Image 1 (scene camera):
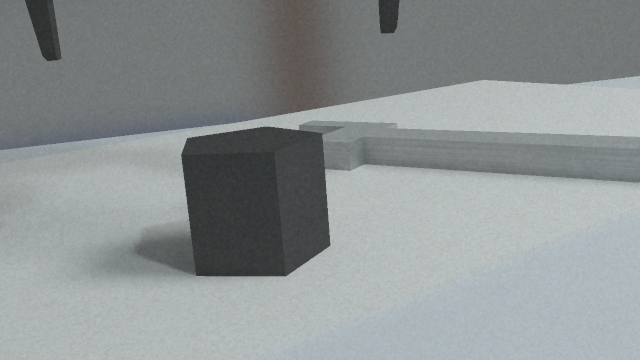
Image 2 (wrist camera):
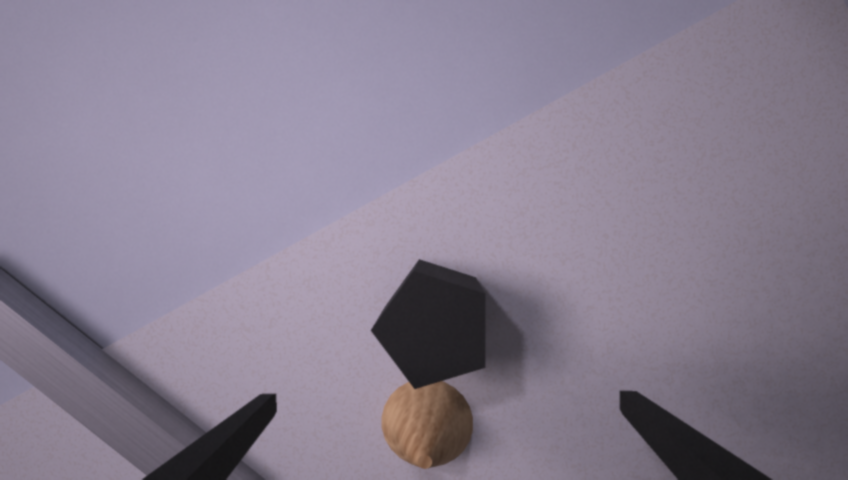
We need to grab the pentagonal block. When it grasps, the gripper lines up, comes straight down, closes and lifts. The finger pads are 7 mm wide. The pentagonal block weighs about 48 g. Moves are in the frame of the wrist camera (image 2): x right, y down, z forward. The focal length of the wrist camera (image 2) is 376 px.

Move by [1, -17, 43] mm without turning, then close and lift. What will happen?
It's held firmly, and lifts cleanly.
